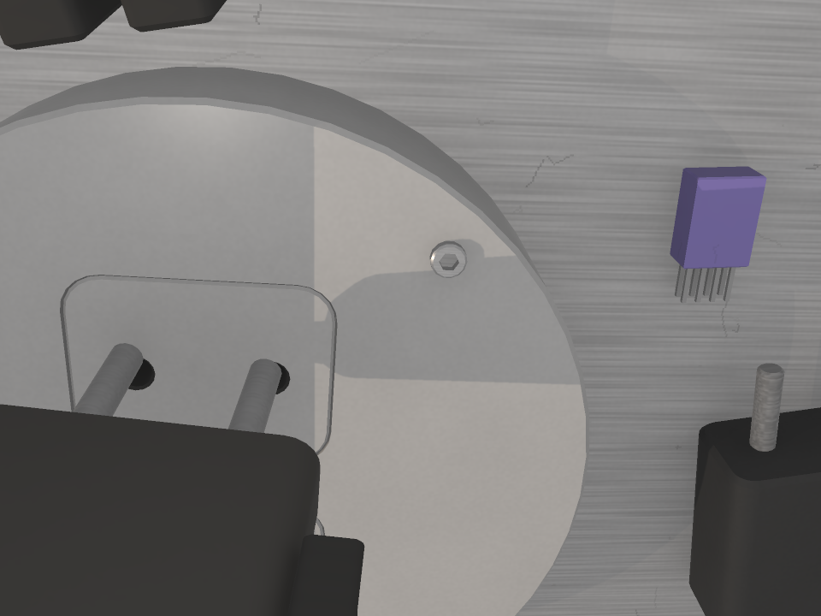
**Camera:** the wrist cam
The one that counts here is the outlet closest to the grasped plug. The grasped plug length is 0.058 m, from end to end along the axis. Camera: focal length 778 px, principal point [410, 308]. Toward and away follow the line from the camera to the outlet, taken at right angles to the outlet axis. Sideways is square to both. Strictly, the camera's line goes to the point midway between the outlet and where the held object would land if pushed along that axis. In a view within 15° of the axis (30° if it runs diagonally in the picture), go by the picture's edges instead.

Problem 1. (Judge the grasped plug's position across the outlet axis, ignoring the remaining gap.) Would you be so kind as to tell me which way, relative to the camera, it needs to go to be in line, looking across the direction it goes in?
Away from the camera
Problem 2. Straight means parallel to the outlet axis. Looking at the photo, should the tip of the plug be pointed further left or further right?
It should be pointed further left.
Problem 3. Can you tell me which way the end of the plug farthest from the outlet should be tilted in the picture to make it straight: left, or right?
Right
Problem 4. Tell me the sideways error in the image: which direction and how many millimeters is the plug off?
Left, 1 mm
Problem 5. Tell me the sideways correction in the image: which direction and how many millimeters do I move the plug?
Right, 1 mm
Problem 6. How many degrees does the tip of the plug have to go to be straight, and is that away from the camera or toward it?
8°, away from the camera
